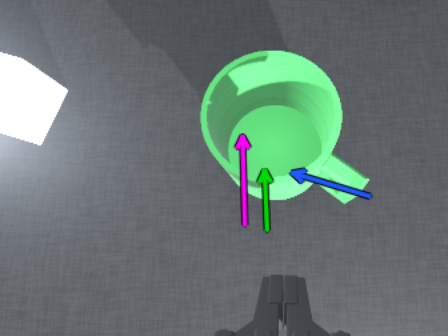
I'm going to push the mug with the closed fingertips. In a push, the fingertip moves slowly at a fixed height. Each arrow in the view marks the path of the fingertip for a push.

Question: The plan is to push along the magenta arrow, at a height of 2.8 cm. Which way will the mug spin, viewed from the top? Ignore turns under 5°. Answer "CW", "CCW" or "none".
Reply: CW
